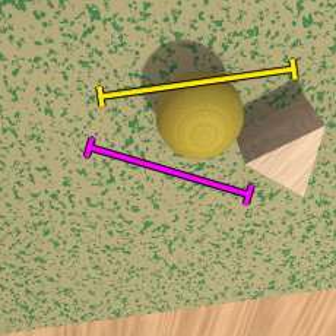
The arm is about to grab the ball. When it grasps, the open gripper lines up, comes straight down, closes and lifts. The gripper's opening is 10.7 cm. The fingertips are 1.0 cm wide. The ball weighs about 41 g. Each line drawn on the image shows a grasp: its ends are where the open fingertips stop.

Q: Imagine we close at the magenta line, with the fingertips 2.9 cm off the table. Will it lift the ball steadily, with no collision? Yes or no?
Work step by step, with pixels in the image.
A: Open fingertips: (89, 147) and (248, 194)
Way in: clear.
Between the pads: nothing. They close 1.0 cm to the side of it.
Answer: No
